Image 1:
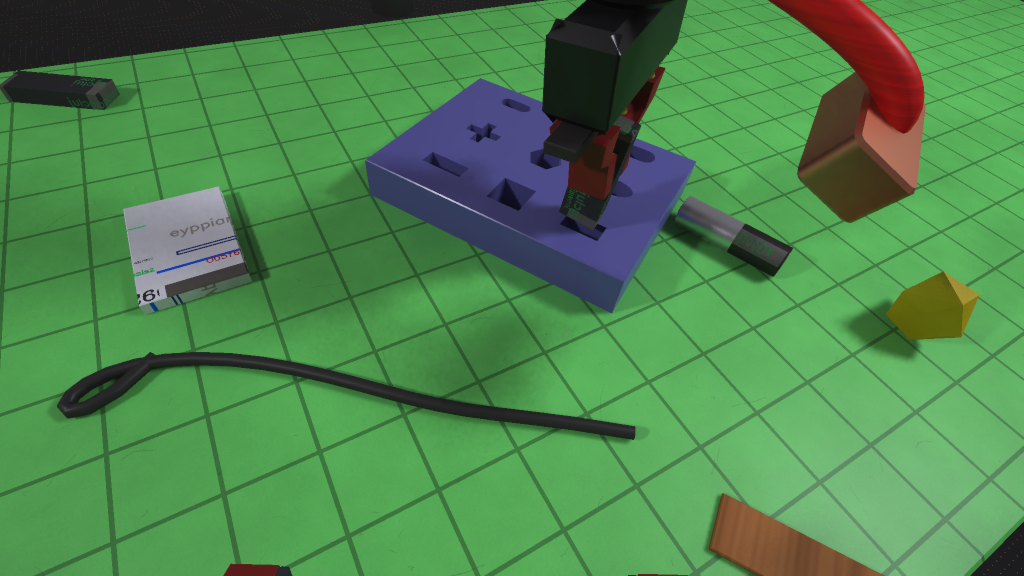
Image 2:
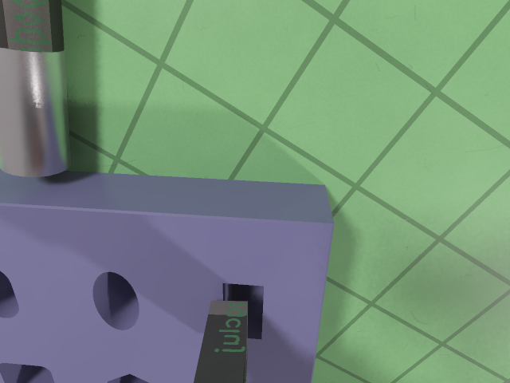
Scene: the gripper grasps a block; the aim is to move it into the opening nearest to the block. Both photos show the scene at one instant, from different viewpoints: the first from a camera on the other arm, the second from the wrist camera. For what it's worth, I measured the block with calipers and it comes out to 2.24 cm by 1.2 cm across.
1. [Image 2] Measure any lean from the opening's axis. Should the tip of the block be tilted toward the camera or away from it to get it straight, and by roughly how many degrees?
Toward the camera, 6°

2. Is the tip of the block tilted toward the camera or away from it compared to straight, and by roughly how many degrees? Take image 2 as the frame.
Away from the camera, 6°

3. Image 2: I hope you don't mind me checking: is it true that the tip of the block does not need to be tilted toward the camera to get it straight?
No

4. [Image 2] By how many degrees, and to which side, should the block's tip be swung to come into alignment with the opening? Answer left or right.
3 degrees, right

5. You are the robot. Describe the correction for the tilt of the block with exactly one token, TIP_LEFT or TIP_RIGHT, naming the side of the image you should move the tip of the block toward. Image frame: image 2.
TIP_RIGHT

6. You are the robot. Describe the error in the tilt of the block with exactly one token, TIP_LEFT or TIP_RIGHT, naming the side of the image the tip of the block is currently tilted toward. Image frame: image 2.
TIP_LEFT

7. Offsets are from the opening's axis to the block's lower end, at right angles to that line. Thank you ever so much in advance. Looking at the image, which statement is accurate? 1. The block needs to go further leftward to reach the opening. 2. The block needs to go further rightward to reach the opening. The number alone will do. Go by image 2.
2

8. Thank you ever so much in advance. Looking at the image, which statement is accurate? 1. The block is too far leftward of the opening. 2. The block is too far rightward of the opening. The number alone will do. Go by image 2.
1

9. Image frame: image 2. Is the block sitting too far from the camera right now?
Yes

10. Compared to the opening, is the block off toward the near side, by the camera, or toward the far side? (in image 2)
Toward the far side, 5.0 mm.

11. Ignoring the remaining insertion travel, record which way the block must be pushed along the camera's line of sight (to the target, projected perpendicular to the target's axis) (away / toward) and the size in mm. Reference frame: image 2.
Toward, 5.0 mm
